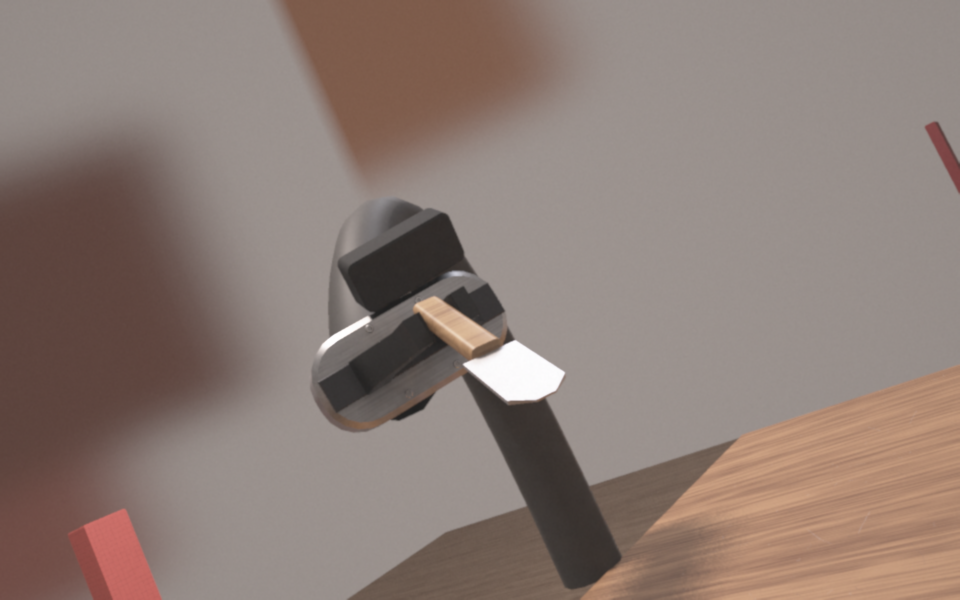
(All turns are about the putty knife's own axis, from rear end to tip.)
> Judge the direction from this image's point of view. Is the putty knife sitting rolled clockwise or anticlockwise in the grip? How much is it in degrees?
6° clockwise
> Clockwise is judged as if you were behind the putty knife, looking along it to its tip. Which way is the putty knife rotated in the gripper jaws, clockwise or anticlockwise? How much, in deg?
6° anticlockwise
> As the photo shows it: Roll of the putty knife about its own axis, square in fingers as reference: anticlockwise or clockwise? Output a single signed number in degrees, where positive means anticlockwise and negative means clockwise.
-6
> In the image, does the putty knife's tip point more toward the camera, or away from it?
Toward
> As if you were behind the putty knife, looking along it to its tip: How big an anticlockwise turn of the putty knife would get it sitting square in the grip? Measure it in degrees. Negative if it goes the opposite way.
-6
